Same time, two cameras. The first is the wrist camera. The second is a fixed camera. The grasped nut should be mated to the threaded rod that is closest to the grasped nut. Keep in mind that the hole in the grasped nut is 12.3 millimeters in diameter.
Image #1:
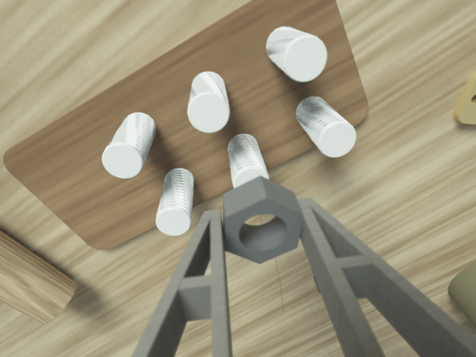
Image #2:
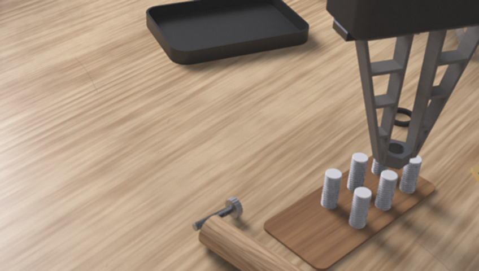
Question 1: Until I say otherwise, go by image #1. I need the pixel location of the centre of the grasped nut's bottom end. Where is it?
(257, 208)

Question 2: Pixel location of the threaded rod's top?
(251, 183)

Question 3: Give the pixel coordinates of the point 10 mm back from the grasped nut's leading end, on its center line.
(263, 232)

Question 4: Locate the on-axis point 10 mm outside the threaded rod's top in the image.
(255, 201)

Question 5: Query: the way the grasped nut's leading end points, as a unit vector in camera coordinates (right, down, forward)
[-0.09, -0.54, 0.84]

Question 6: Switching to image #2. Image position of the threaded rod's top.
(389, 174)

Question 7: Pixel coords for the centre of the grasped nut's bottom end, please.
(392, 159)

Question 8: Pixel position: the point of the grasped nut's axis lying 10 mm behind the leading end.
(395, 148)

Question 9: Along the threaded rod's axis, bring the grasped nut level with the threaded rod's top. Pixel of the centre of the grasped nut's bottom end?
(389, 174)

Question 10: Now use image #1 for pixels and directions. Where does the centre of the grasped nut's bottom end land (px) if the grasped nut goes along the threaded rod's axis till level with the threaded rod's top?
(251, 183)

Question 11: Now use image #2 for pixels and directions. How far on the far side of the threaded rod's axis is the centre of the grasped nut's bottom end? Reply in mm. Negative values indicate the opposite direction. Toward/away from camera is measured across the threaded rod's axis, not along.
0

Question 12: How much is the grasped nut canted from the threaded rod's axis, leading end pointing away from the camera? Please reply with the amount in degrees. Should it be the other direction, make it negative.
2
